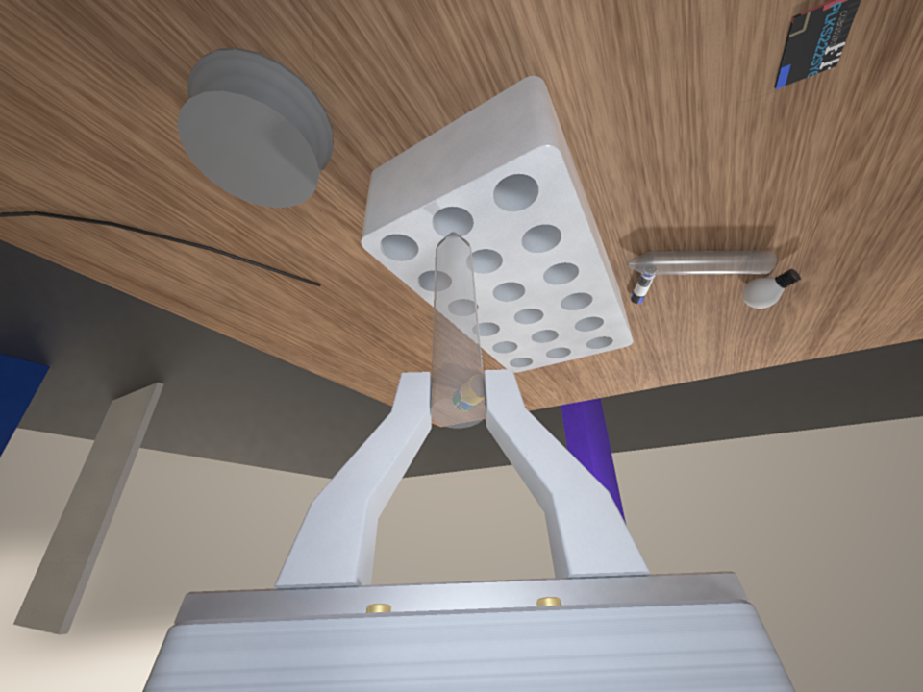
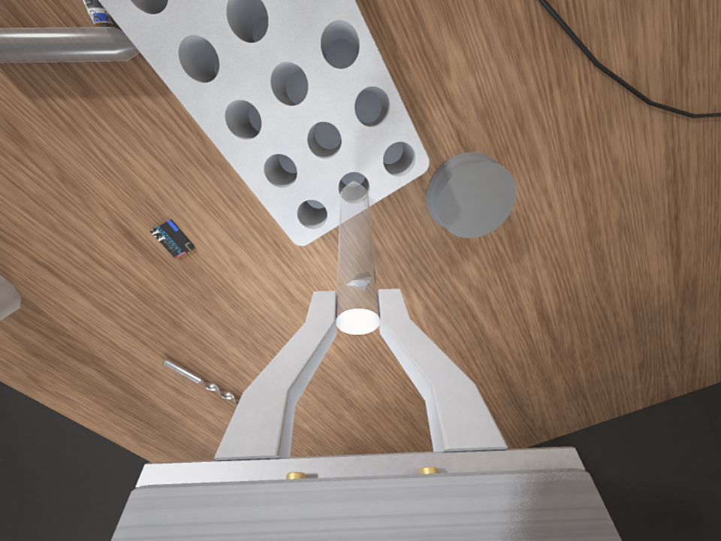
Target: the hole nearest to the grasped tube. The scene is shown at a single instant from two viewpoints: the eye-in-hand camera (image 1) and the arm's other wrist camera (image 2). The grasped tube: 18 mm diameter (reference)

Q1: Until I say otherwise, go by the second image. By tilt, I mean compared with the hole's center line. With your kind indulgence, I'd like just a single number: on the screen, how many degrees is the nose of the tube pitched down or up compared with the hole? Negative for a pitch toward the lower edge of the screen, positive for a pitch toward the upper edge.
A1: +16.3°

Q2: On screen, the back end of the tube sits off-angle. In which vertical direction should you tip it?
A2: Up

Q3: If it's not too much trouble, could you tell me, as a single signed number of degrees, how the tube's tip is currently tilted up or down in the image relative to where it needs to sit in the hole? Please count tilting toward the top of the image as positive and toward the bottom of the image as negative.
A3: +16.3°

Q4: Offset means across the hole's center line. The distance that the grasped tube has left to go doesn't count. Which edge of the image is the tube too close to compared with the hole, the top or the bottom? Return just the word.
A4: top

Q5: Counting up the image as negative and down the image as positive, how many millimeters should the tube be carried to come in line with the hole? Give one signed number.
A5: +4.0 mm
